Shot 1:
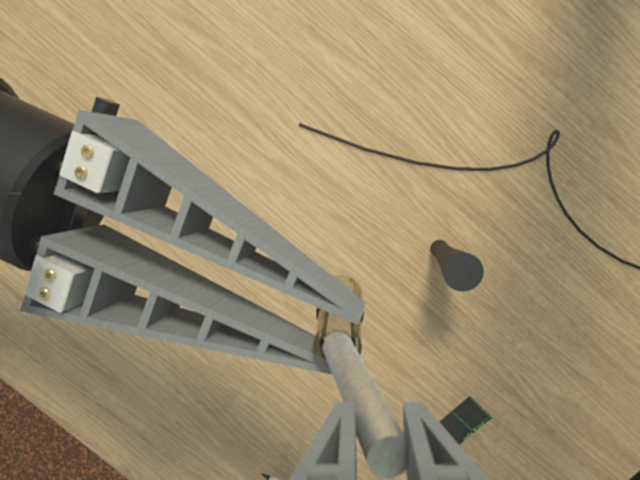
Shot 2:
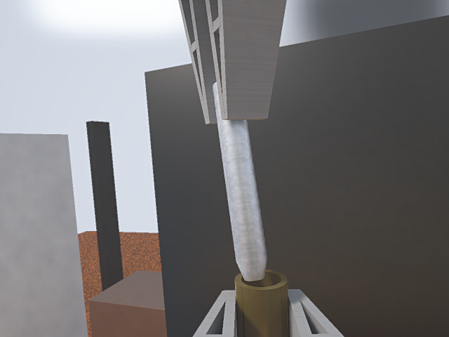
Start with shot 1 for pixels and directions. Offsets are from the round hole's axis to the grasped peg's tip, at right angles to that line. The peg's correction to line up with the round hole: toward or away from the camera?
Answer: Away
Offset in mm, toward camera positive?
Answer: 2.7 mm
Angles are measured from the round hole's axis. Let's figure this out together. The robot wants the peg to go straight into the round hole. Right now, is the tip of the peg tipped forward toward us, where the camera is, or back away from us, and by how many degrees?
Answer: Back away from us, 2 degrees.
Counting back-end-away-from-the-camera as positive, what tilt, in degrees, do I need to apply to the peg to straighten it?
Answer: 2 degrees
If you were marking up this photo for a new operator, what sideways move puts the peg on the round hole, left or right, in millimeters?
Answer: Right, 1.2 mm
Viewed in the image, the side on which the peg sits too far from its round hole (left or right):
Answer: Left
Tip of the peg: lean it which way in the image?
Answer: Right
